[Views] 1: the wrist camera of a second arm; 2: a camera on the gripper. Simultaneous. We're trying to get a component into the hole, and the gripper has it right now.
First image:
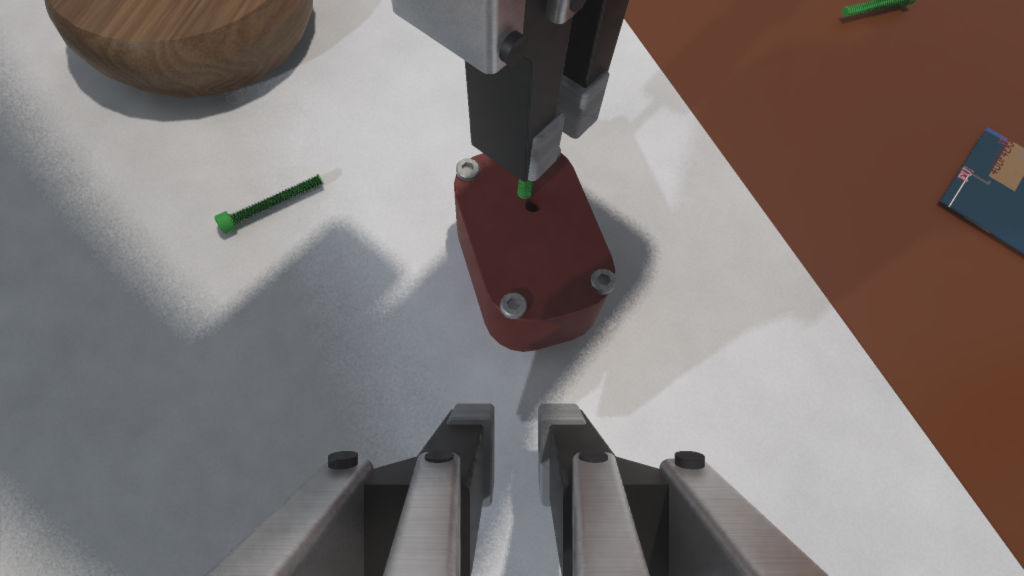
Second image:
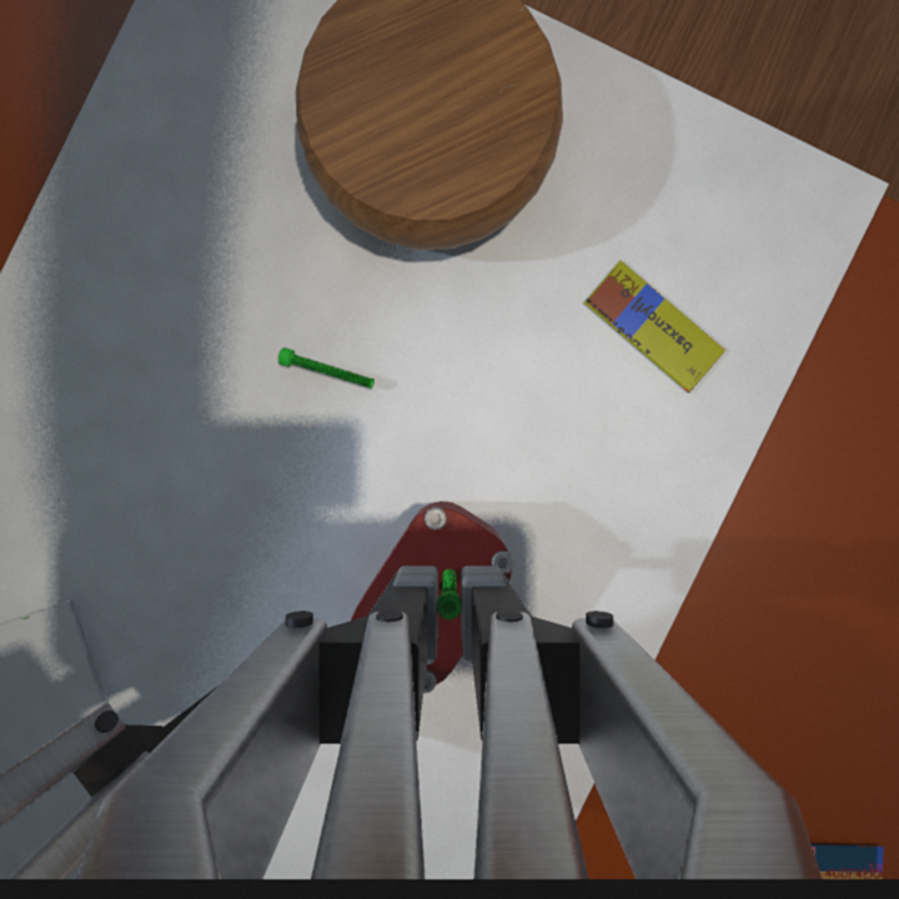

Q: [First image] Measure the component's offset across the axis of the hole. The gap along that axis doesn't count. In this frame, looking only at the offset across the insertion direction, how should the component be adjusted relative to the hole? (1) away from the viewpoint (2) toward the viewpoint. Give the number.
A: 2
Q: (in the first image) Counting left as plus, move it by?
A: -3 mm
